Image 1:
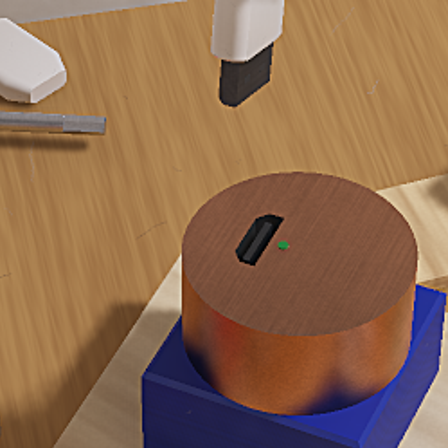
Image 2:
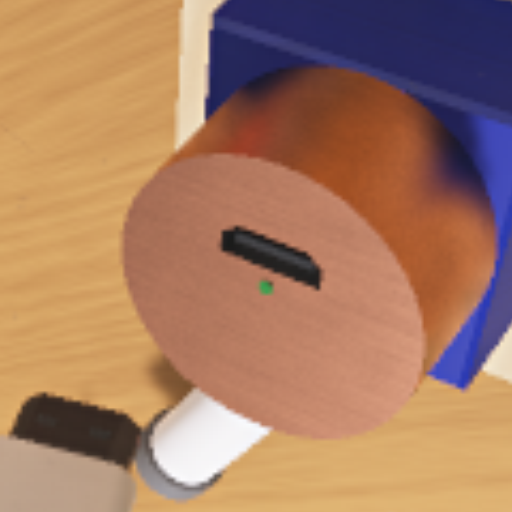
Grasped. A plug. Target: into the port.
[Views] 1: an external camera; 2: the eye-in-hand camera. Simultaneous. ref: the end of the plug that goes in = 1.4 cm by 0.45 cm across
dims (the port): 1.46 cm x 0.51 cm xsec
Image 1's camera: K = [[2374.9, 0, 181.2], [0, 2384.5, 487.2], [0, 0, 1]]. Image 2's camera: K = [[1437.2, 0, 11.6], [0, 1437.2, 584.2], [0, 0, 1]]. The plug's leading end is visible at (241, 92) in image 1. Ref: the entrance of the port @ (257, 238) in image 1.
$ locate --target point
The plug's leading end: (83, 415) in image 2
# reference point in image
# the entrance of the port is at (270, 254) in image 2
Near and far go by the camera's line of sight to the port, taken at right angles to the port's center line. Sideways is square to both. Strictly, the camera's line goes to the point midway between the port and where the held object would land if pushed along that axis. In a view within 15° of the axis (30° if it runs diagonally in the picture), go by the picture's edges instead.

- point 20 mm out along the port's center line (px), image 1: (259, 158)
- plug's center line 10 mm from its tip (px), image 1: (246, 39)
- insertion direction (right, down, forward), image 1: [0.01, 0.65, 0.76]
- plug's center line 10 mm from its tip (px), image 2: (56, 476)
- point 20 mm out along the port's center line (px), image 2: (189, 349)
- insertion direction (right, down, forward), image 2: [0.58, -0.68, 0.46]
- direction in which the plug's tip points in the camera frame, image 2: [0.32, -0.75, 0.58]
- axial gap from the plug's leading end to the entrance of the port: 37.6 mm
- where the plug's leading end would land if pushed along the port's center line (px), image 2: (247, 231)
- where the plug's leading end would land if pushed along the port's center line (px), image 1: (239, 247)
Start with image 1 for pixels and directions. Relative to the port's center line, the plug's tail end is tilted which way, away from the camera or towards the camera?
away
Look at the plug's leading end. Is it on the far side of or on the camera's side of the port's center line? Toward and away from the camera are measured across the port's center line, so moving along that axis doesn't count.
camera's side
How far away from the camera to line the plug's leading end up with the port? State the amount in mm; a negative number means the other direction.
2.5
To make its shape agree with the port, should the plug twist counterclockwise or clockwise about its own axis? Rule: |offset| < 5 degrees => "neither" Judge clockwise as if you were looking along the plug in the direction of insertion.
neither
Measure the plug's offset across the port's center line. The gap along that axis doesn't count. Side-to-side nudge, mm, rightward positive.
3.4 mm
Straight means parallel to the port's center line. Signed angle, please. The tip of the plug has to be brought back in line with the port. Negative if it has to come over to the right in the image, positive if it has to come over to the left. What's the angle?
-4.2°
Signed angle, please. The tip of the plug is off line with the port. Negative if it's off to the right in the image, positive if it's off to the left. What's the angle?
4.2°
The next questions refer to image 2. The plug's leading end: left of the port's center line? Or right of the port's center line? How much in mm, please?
4.2 mm left
